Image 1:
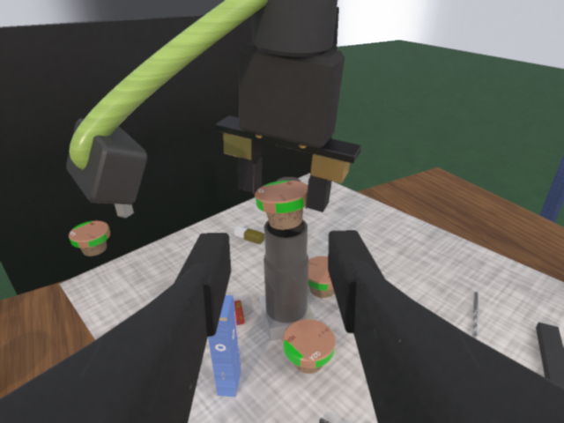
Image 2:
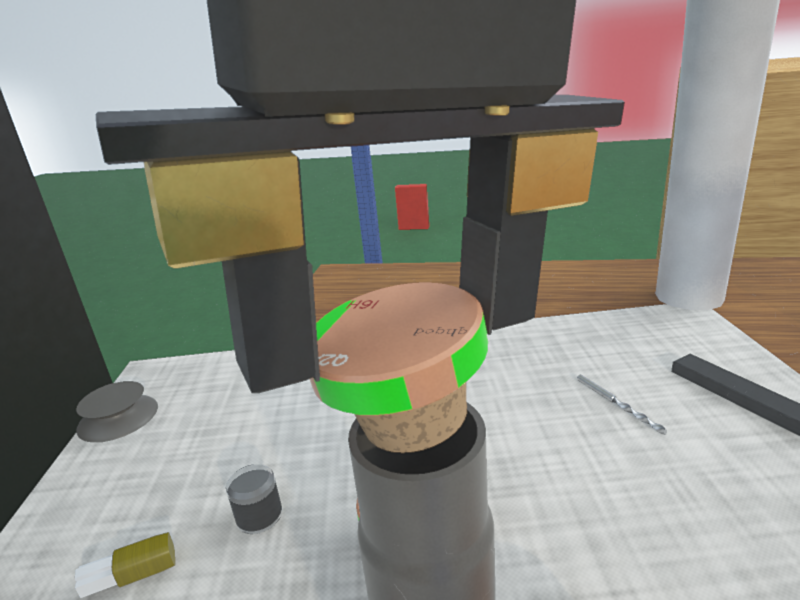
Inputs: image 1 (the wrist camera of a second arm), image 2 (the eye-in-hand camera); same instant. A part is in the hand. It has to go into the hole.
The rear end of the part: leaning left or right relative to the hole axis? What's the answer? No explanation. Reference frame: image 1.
left

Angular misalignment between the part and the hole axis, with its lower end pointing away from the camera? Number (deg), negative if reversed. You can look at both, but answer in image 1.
-6

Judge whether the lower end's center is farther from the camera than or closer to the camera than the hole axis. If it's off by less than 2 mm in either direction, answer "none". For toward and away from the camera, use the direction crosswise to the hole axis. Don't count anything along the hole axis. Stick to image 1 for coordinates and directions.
none

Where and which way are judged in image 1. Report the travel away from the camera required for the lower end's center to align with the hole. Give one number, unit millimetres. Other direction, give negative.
-0.1
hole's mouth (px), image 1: (285, 226)
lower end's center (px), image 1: (285, 221)
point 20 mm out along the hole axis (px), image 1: (285, 206)
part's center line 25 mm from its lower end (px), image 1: (282, 194)
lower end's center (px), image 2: (415, 414)
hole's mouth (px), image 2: (416, 430)
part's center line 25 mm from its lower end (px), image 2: (392, 335)
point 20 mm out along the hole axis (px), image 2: (410, 368)
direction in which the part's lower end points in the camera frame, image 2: [0.23, 0.88, 0.43]
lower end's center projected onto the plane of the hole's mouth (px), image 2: (416, 430)
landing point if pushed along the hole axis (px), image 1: (286, 226)
